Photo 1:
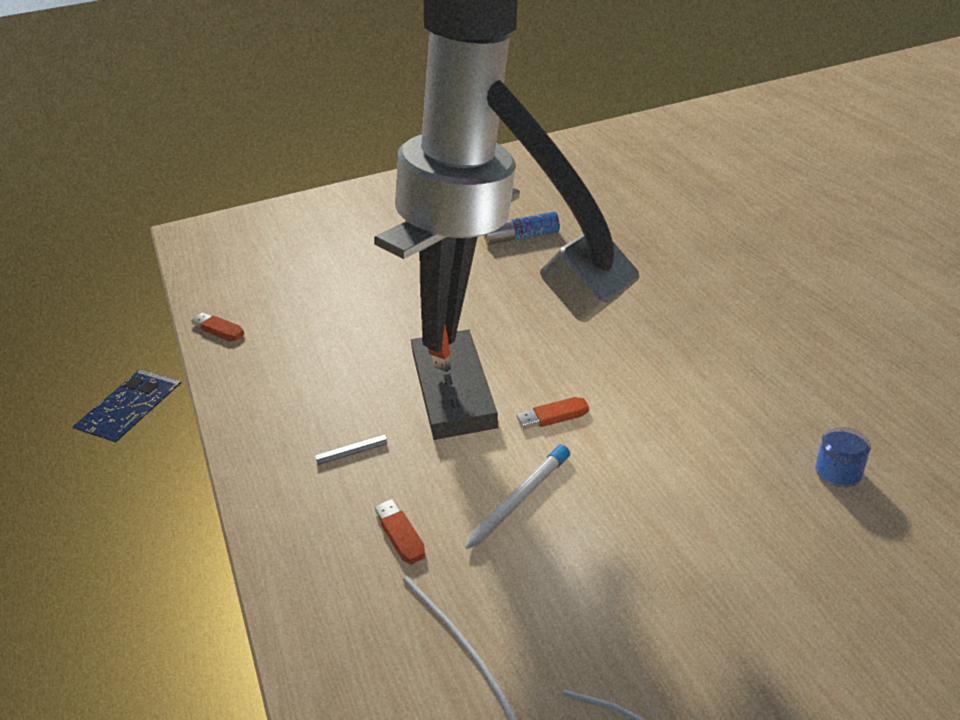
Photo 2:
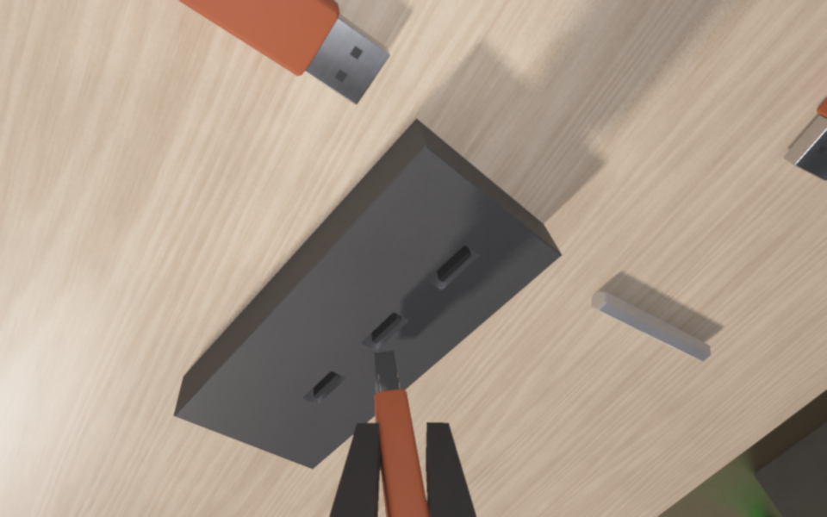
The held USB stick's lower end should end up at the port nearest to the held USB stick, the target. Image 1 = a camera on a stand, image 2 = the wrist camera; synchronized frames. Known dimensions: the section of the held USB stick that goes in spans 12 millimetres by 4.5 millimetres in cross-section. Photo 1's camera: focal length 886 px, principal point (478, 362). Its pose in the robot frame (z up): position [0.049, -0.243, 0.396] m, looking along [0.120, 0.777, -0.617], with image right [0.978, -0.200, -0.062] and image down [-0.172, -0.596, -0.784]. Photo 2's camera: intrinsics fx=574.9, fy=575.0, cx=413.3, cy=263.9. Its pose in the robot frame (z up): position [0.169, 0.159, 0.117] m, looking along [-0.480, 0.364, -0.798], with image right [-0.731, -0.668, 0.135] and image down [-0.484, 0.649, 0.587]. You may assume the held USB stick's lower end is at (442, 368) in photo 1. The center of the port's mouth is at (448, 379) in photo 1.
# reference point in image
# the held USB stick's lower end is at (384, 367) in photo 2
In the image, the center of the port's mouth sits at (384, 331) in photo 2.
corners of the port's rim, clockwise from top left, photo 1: (443, 374), (450, 373), (453, 384), (446, 385)
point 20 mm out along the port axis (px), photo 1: (445, 356)
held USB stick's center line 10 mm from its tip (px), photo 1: (440, 356)
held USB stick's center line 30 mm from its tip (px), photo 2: (401, 484)
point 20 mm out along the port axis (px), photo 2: (393, 395)
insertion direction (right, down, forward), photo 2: [-0.14, -0.59, 0.80]
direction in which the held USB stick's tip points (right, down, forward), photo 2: [-0.16, -0.64, 0.76]
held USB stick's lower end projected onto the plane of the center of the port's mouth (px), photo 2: (381, 346)
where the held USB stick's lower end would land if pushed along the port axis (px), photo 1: (443, 376)

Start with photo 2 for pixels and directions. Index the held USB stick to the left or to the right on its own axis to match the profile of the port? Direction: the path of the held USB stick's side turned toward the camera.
right

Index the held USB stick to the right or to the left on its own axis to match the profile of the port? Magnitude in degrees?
right, 41.3°

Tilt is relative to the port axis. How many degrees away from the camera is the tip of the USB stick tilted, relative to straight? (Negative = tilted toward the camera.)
-3.8°

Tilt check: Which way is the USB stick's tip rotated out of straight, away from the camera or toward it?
The tip is rotated 3.8° toward the camera.

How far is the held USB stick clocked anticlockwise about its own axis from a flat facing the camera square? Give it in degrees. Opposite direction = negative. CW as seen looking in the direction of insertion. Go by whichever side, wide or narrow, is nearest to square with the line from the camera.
-5.3

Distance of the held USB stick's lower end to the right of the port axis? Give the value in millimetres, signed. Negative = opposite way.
-1

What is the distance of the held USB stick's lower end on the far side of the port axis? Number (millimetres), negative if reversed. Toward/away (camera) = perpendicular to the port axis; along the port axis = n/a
5

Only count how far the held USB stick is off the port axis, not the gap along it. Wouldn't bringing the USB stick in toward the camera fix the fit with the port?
Yes
